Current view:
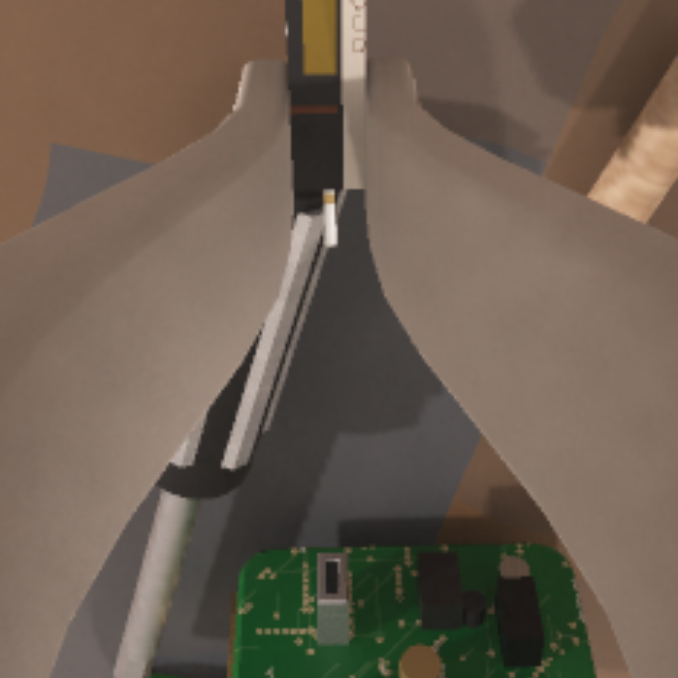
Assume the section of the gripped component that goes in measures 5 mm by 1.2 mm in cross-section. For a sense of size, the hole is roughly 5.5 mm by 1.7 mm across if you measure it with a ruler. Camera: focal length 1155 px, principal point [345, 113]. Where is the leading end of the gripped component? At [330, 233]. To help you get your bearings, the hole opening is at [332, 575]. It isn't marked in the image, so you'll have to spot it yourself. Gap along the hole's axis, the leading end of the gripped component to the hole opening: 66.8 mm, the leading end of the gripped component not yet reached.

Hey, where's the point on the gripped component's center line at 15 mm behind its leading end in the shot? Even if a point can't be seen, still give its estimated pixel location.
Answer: [327, 121]

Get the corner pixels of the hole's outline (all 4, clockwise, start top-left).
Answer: [326, 559], [337, 559], [338, 592], [326, 592]

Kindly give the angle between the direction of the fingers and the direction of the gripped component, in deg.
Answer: 74

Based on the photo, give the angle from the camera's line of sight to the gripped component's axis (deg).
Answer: 51

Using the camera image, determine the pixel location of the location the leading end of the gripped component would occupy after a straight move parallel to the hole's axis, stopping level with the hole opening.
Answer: [333, 597]

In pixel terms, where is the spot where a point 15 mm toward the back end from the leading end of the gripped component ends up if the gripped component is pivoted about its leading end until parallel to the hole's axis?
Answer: [329, 121]

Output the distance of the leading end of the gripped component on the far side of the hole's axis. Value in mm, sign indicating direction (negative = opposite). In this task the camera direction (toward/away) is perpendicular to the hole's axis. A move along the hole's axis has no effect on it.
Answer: -4

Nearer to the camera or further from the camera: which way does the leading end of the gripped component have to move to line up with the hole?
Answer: further

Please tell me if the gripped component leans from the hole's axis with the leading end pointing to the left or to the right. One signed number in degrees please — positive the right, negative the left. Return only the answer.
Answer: 1
